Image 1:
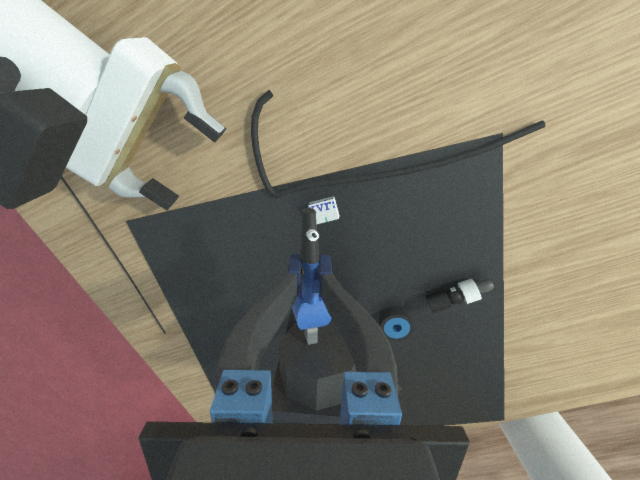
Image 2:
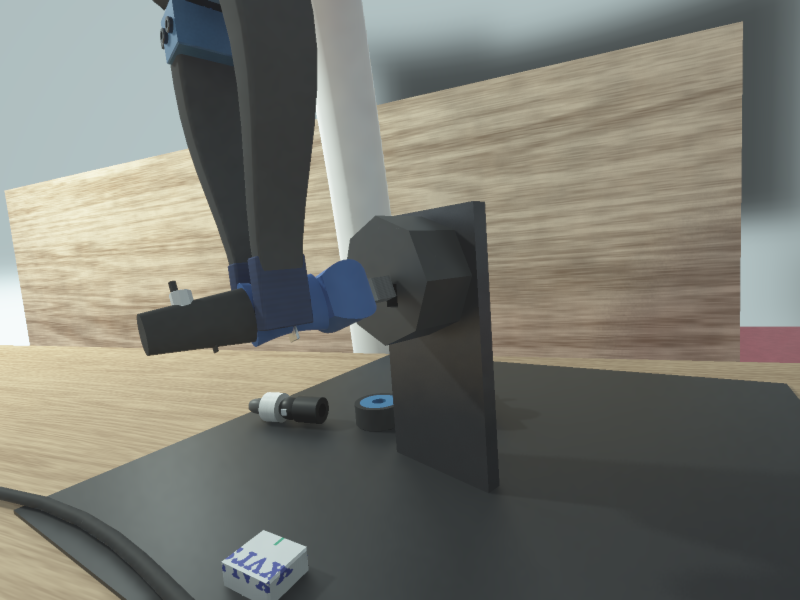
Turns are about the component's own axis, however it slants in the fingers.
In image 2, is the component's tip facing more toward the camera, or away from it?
away
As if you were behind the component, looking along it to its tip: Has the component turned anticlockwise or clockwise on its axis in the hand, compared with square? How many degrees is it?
14° anticlockwise
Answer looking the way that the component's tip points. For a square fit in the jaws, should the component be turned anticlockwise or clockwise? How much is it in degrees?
14° clockwise
